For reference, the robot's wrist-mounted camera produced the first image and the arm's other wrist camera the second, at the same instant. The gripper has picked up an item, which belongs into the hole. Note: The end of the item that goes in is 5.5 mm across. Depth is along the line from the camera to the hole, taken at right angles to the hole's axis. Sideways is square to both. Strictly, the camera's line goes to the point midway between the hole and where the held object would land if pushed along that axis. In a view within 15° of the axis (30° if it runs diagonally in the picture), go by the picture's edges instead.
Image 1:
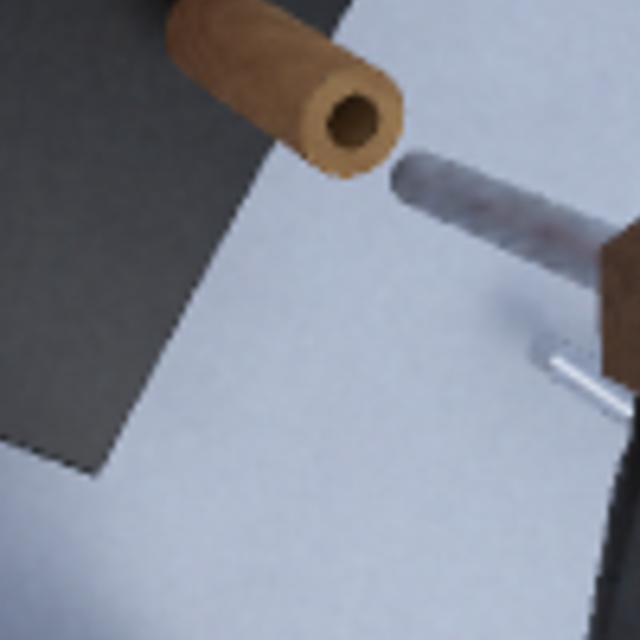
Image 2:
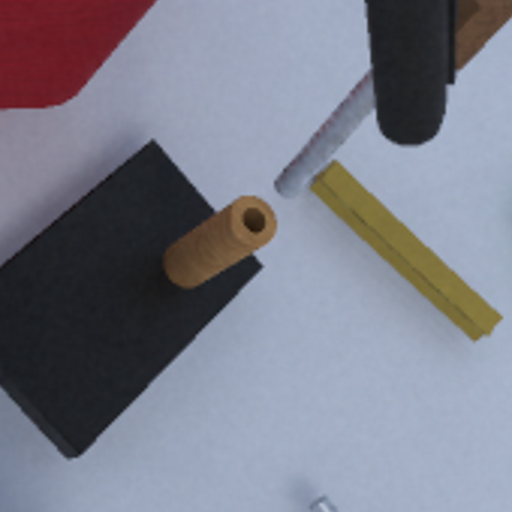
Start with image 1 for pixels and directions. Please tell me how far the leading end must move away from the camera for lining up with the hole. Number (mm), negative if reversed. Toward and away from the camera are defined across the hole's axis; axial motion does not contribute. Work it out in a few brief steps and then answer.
Image 1: leading end at (417, 178), hole at (353, 122)
Image 2: leading end at (286, 187), hole at (254, 220)
Let g be the gap along the axis, d the offset away from image 1's camera, and s the offset downward in image 1
s ≈ 1.2 mm
In image 1 it looks 7.8 mm out along the axis: 0.52 g + 0.86 d = 7.8
In image 2 it looks -2.1 mm across the axis (down is positive): 1.0 d + 0.08 s = -2.1
Solving: g = 18.6 mm, d = -2.2 mm
Answer: 2.2
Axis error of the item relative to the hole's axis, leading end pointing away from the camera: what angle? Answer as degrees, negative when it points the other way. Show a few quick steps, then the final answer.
If it were straight, the item would be seen about 33° from end-on
It's seen about 24° from end-on
Its rear end leans 33 - 24 = 9° nearer to the camera, so its leading end points further from the camera
Answer: 9
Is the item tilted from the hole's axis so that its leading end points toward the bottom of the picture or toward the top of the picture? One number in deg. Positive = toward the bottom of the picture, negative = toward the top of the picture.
4
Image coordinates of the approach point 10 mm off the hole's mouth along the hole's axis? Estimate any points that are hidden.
(398, 151)
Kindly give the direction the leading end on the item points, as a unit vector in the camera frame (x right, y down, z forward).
[-0.49, -0.12, 0.86]
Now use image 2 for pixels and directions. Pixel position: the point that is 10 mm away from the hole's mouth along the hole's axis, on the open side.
(275, 206)
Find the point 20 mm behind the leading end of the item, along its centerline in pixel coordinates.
(330, 136)
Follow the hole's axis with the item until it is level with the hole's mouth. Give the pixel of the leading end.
(244, 214)
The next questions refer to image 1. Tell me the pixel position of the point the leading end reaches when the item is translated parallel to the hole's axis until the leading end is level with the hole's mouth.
(331, 121)
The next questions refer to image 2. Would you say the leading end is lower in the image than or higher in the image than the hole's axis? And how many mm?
2.2 mm higher
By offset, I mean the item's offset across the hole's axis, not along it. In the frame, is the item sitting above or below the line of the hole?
Above
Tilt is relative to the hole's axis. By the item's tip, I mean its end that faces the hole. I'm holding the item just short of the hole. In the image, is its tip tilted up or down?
Down
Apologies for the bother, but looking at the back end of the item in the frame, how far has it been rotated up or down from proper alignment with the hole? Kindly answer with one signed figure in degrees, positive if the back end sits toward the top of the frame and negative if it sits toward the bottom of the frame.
+10°
